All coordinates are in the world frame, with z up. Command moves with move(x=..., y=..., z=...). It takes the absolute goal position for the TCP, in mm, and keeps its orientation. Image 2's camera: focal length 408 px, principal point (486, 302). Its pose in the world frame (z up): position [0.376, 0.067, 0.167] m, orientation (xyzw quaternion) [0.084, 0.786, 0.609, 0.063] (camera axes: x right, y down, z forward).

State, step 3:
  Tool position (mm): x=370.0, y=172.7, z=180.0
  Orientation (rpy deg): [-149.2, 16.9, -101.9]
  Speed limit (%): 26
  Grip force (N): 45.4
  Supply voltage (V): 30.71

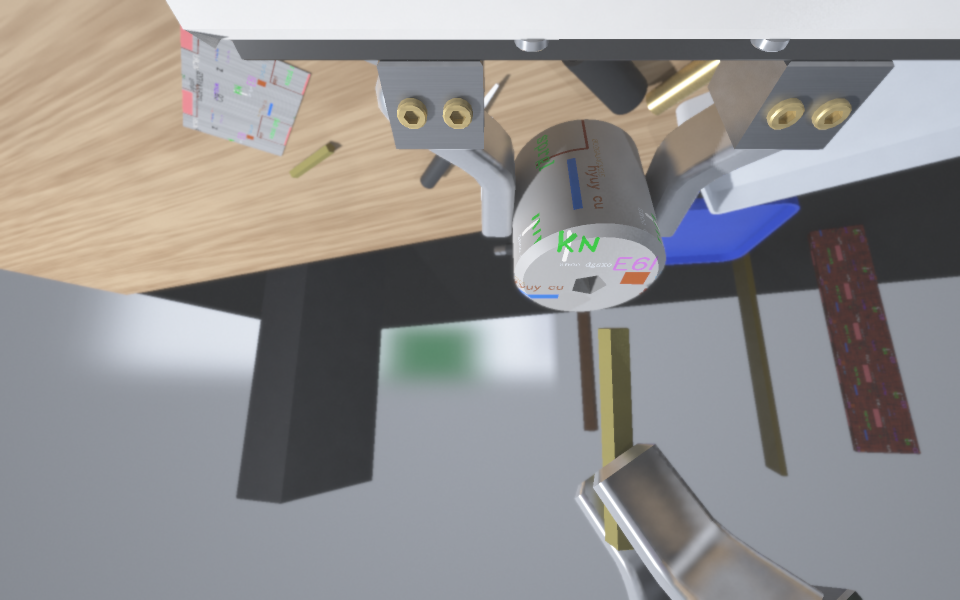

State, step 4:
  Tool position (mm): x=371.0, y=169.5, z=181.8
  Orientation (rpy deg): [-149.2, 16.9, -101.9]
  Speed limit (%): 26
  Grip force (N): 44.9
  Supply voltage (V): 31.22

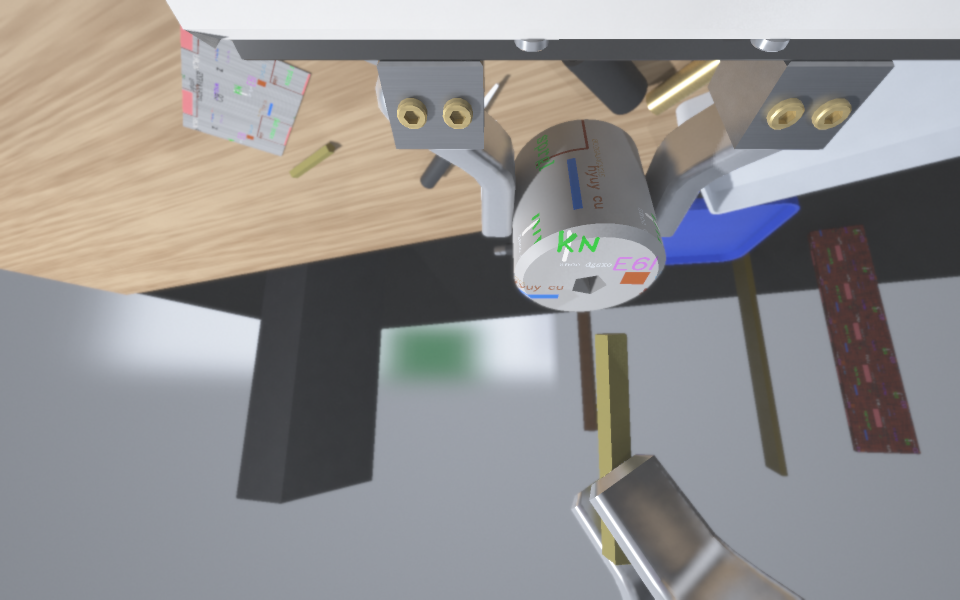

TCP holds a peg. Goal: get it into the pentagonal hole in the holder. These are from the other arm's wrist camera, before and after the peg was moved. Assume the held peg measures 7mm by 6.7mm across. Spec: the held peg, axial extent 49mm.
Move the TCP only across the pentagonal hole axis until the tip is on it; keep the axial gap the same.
move(x=374.5, y=168.6, z=181.7)
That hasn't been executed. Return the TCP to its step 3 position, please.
move(x=370.0, y=172.7, z=180.0)
